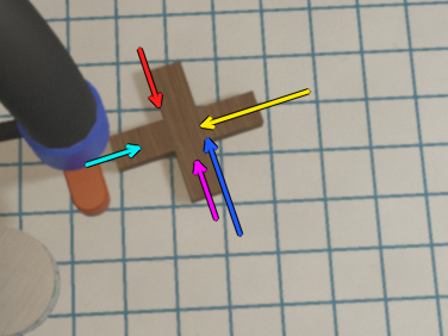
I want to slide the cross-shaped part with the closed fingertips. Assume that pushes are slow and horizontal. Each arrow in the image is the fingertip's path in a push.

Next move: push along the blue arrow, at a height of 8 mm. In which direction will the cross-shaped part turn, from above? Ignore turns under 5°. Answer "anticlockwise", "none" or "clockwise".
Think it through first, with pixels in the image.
The push goes from (240, 234) to (207, 140).
In the image, it goes mostly up.
The center of mass is at (186, 131).
The push's line passes right of the center of mass.
Pushing up, right of the center of mass, turns it counterclockwise.
Answer: anticlockwise
